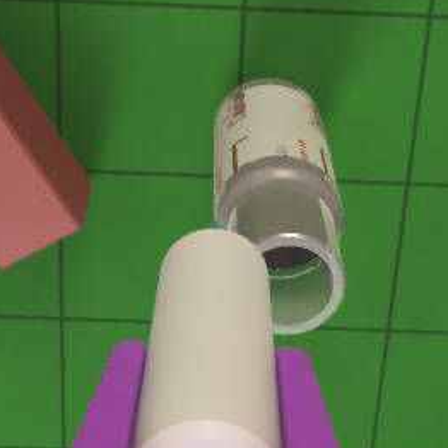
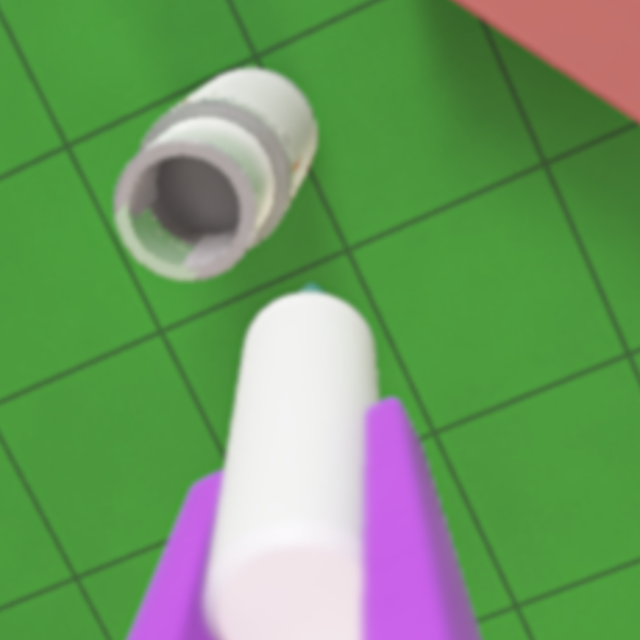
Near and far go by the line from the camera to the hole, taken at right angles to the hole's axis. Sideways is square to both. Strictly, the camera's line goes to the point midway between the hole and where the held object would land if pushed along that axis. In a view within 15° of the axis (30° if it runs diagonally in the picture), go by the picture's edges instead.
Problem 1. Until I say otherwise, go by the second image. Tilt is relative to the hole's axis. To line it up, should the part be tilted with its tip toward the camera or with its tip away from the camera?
Tilt it 2.5° with its tip away from the camera.
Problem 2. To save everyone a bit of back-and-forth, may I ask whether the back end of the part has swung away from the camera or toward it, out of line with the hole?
Away
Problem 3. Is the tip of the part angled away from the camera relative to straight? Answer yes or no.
no
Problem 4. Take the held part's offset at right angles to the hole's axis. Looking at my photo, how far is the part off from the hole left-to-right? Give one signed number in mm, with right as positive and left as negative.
+17.3 mm
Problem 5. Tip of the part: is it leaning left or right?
Left.
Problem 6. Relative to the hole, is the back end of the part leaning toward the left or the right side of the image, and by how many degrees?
Toward the right side, 6.2 degrees
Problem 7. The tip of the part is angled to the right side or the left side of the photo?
It is angled to the left side.
